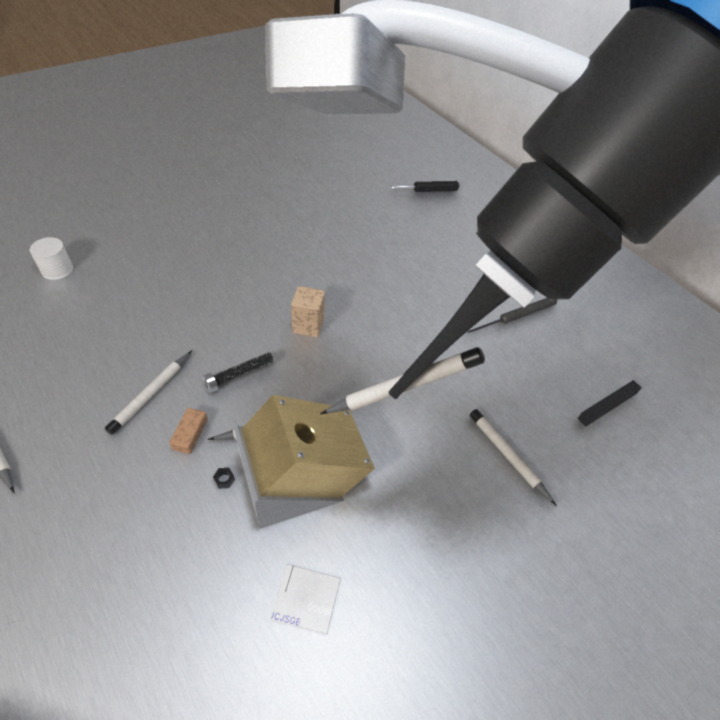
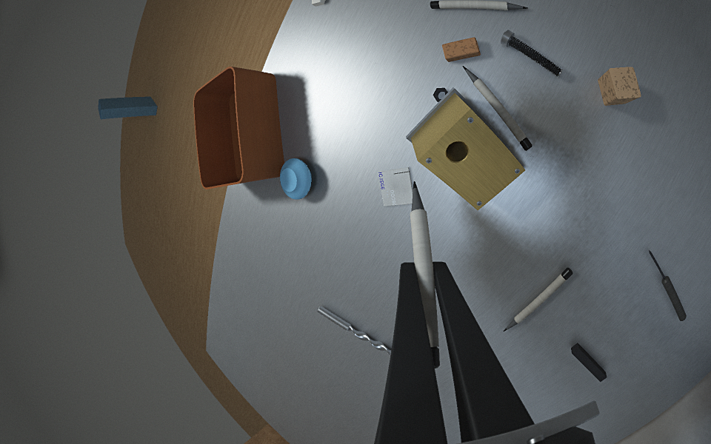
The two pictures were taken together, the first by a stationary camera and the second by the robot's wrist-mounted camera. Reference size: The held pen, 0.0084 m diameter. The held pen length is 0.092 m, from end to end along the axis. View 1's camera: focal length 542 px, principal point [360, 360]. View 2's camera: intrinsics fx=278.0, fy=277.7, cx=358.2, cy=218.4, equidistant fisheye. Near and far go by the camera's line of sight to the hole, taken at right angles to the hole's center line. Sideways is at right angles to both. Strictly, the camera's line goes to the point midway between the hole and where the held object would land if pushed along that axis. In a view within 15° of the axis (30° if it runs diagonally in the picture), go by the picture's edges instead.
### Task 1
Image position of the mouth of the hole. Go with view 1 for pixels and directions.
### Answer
[305, 432]

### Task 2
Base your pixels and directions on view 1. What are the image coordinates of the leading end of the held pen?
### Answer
[320, 413]

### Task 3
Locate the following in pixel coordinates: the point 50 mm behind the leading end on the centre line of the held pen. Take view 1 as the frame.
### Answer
[402, 383]

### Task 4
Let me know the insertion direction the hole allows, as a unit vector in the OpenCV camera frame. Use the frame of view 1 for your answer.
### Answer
[-0.63, 0.63, 0.45]

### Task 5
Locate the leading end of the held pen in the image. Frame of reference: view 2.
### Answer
[414, 181]

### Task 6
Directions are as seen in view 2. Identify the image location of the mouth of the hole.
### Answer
[457, 152]

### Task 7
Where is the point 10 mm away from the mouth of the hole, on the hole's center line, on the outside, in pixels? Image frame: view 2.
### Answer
[461, 159]

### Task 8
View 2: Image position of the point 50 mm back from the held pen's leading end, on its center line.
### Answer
[424, 273]

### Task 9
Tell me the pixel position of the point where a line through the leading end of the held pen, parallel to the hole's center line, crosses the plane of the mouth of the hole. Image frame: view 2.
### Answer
[406, 146]

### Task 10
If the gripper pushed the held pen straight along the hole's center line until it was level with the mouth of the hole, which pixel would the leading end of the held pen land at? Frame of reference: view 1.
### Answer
[276, 456]

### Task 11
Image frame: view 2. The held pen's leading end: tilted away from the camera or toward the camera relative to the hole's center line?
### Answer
toward

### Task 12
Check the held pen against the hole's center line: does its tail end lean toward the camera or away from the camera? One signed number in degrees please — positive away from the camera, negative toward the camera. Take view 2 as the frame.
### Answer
19.8

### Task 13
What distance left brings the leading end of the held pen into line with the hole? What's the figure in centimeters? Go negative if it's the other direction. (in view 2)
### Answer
-3.07

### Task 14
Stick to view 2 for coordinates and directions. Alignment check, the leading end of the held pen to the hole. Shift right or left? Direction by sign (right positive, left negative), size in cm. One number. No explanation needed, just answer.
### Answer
3.07

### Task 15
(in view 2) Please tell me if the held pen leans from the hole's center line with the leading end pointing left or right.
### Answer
right

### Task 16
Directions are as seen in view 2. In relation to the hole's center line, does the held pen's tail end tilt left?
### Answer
yes

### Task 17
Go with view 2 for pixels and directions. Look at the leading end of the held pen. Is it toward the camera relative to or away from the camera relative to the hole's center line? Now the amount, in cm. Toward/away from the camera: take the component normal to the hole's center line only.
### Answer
toward, 1.83 cm

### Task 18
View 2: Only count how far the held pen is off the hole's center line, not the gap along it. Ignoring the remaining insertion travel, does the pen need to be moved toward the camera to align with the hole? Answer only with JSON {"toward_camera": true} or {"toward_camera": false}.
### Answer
{"toward_camera": false}

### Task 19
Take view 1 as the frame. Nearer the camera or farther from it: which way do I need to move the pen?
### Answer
Farther from it.

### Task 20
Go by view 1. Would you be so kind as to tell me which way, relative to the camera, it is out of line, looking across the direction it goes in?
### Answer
Toward the camera

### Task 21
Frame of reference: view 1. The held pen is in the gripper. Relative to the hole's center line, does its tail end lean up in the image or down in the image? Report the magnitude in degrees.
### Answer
down, 21.2 degrees

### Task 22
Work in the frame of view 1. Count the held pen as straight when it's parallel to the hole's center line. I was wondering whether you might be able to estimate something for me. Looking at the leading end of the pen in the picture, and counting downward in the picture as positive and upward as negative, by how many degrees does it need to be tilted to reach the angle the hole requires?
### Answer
+21.2°
